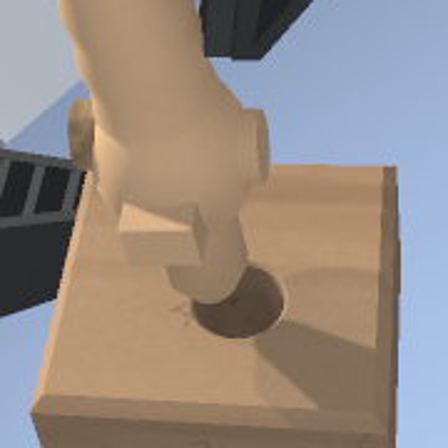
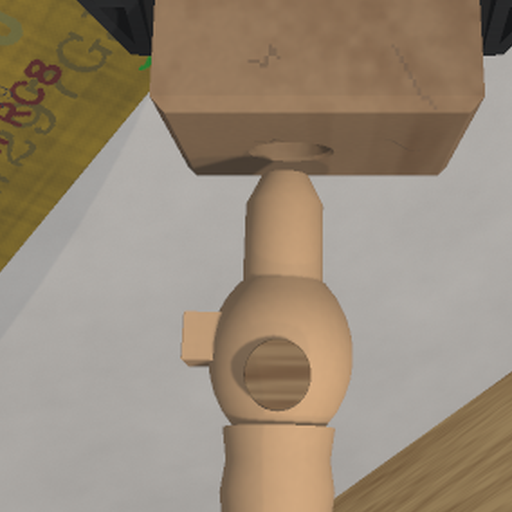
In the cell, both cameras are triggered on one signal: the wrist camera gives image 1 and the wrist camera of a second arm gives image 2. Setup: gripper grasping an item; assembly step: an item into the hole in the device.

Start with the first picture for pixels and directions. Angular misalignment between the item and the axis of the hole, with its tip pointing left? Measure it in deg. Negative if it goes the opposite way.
-4.3
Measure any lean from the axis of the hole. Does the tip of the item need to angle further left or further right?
Further left
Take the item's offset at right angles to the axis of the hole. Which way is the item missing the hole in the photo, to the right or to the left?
It's missing it to the left.
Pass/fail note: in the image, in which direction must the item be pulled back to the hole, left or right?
Right
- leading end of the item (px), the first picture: (211, 281)
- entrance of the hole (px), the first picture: (238, 299)
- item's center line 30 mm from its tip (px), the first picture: (141, 46)
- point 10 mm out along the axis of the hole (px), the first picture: (227, 229)
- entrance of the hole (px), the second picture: (291, 152)
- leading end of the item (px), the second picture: (285, 176)
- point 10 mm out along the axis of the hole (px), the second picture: (290, 246)
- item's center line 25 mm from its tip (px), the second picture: (278, 435)
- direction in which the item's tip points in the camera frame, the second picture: [0.01, -0.90, 0.43]
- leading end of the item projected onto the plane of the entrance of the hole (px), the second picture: (285, 147)
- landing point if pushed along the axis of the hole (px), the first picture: (214, 302)
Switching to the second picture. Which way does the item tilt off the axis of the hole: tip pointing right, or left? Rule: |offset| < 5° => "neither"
neither
